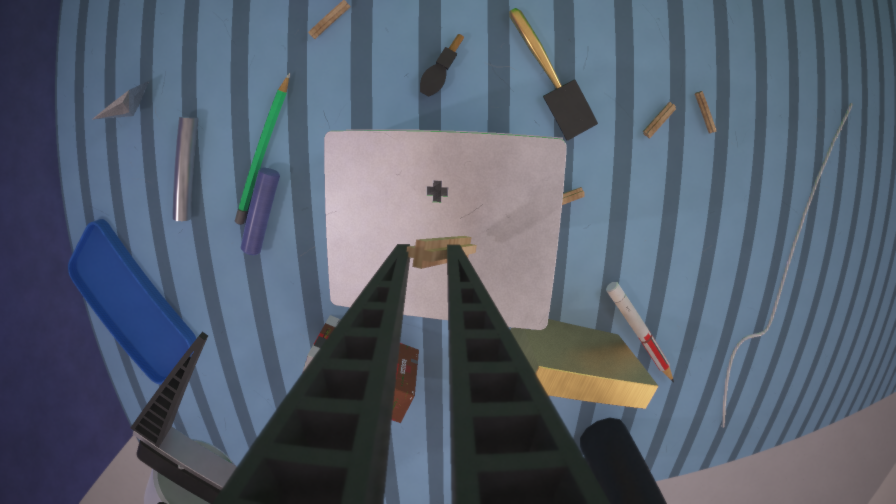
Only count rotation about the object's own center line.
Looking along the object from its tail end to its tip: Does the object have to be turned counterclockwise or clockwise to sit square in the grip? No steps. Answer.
Counterclockwise

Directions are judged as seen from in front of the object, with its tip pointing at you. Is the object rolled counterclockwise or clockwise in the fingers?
Counterclockwise
